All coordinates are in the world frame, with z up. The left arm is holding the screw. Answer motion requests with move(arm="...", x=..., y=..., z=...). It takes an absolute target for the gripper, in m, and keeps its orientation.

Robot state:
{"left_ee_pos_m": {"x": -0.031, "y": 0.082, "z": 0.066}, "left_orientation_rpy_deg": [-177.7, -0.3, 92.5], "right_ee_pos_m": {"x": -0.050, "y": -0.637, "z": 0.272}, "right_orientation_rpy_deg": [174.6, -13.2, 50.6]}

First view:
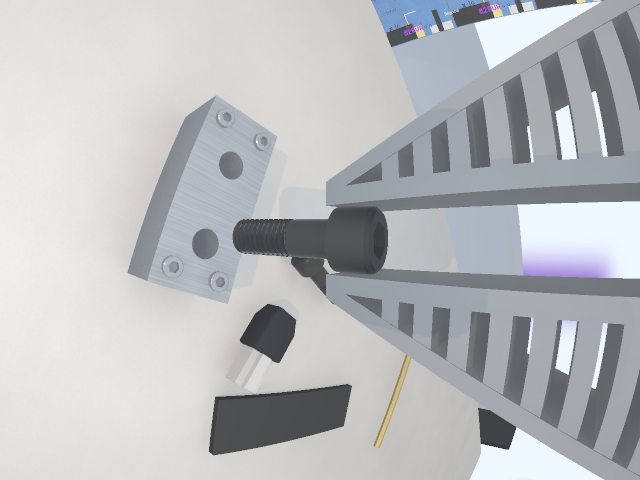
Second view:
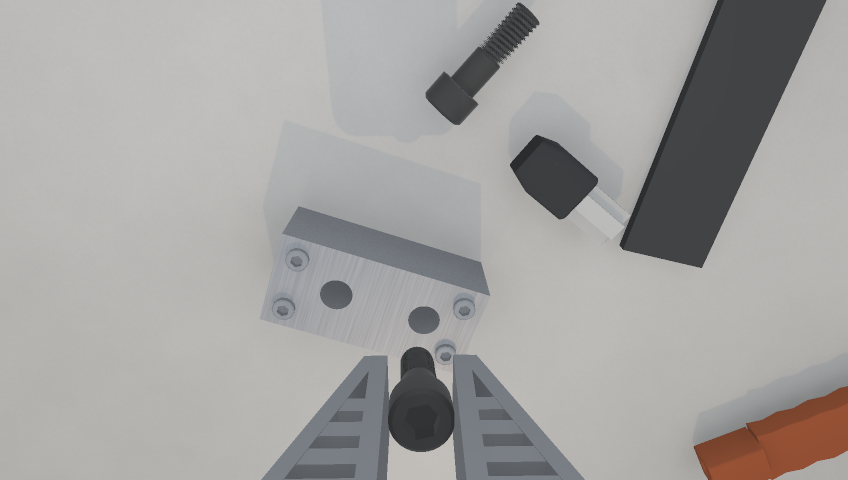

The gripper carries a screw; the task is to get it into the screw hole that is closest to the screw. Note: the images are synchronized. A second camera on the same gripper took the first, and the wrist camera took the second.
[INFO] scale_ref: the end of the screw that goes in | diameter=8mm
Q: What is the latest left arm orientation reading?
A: [-177.7, -0.3, 92.5]
